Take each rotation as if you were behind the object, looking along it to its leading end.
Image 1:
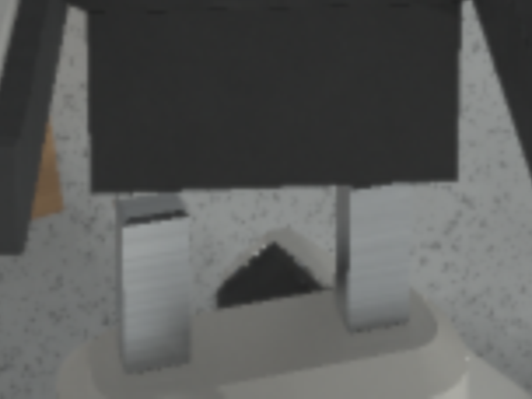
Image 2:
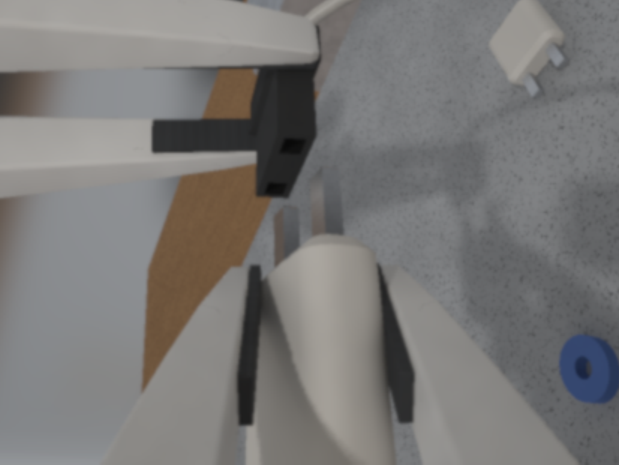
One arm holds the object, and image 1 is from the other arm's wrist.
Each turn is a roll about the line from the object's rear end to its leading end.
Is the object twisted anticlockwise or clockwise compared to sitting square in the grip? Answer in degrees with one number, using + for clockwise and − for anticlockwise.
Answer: +22
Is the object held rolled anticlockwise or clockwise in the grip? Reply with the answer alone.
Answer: Clockwise
